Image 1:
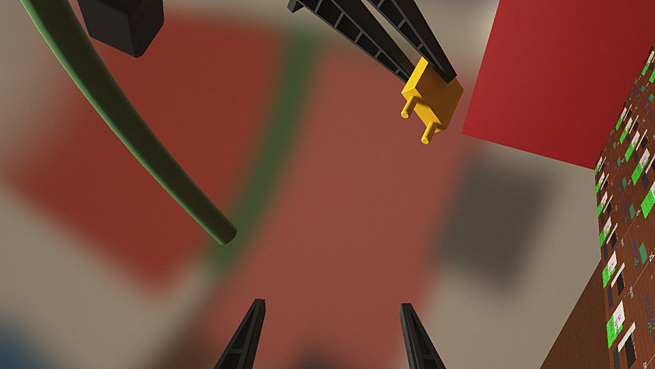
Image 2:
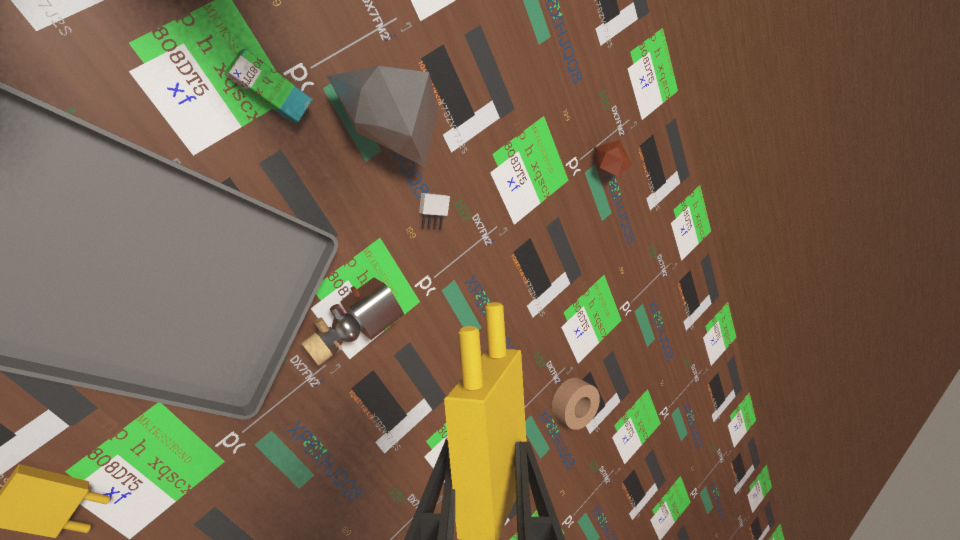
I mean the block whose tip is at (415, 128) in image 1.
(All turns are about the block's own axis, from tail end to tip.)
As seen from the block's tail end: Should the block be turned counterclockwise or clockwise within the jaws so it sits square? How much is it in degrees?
Clockwise, 17.6 degrees

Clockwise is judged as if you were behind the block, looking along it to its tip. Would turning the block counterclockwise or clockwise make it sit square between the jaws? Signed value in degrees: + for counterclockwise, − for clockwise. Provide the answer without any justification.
-17.6

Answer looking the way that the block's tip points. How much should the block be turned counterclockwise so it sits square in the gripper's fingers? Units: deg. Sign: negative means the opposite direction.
-17.6

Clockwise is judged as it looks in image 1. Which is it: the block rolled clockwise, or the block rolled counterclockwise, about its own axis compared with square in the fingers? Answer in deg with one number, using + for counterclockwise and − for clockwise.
-17.6
